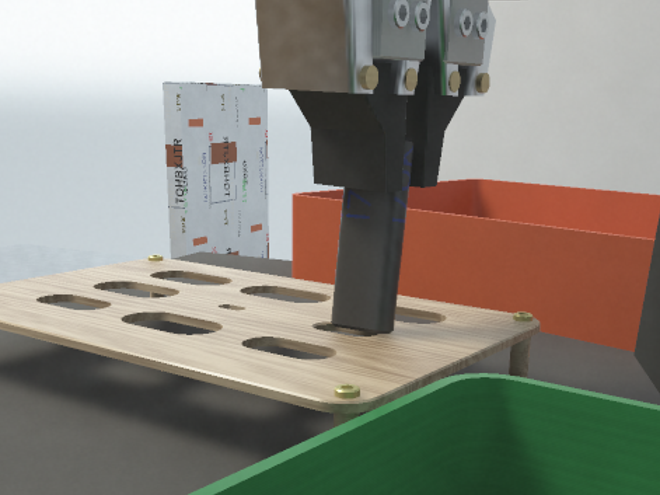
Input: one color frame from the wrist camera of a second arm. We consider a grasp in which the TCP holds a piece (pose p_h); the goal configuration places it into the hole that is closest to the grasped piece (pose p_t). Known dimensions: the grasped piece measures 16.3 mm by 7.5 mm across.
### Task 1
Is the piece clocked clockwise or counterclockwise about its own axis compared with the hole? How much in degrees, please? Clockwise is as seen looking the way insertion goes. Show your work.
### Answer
Across its tip, its midline runs from (335, 325) to (388, 333)
Matched to the hole, that would run from (337, 325) to (386, 333)
So it's rolled about 6° counterclockwise
So: counterclockwise, 6°
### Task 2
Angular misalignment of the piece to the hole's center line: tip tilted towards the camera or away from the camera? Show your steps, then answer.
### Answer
If it were straight, the piece would be seen about 76° from end-on
It's seen about 84° from end-on
Its top leans 84 - 76 = 8° away from the camera, so its tip points towards the camera
So: towards
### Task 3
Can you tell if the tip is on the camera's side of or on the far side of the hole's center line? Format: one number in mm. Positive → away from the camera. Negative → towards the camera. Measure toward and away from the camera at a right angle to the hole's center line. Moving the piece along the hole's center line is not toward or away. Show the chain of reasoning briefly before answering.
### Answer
Tip at (361, 329), hole at (345, 328)
Gap along the axis ≈ 0.6 mm
Pushed straight in, it lands at (361, 331)
Its miss has a component of 2.7 px towards the camera
Scale that way ≈ 1.01 px/mm
Offset = 2.7 / 1.01 = 2.7 mm
So: -2.7
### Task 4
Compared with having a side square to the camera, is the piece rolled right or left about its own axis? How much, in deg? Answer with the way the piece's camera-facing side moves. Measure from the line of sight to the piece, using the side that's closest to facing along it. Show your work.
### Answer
Across its tip, its midline runs from (335, 325) to (388, 333)
Square to the camera, that would run from (331, 326) to (391, 332)
So it's rolled about 27° left
So: left, 27°
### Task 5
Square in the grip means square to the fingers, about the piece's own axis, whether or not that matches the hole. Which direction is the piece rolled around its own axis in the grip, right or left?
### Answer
right
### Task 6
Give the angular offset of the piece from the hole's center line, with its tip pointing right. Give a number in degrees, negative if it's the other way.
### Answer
-4
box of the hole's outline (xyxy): [314, 322, 378, 336]
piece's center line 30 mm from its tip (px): (374, 202)
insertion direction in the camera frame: [-0.02, 0.94, 0.34]
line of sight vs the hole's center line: 76°
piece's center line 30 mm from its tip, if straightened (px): (364, 202)
